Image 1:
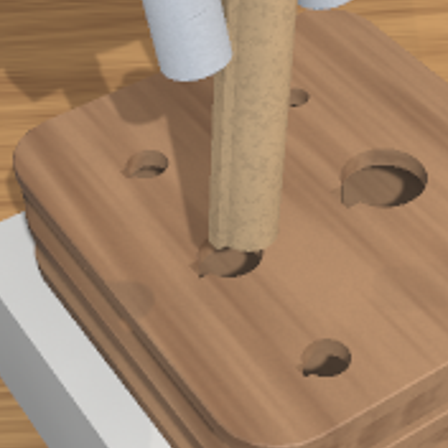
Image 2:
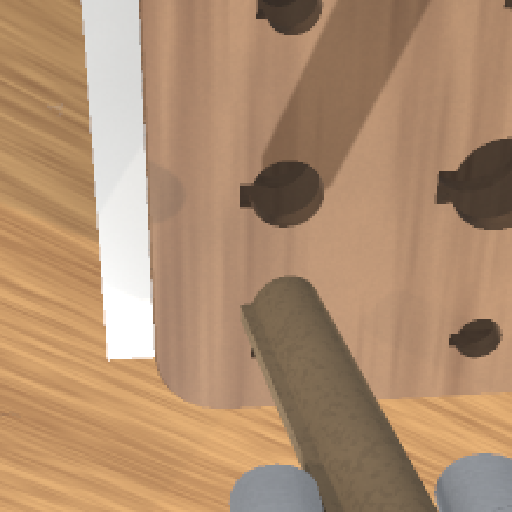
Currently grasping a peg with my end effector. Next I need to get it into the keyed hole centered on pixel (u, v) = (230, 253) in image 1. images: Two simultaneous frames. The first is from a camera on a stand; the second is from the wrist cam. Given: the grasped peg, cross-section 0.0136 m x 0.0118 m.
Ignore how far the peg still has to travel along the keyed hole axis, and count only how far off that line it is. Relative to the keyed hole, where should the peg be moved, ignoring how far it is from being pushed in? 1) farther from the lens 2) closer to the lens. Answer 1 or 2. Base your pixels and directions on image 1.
1

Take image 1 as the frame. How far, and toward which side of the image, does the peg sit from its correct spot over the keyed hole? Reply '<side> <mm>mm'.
right 4mm

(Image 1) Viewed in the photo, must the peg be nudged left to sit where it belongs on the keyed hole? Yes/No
Yes

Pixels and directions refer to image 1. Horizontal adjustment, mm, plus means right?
-4 mm

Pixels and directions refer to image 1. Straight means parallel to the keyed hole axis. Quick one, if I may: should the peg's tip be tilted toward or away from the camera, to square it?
Away

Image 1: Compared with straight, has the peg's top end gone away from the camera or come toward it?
Away

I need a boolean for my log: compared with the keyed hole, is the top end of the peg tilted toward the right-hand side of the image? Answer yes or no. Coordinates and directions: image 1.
yes
